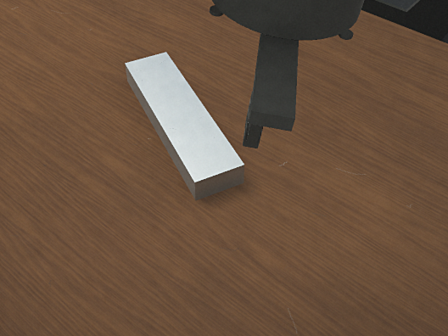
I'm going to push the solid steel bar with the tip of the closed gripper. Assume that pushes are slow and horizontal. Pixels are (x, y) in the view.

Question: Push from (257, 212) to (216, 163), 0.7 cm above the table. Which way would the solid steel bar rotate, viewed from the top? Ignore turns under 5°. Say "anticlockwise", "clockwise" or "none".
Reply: none
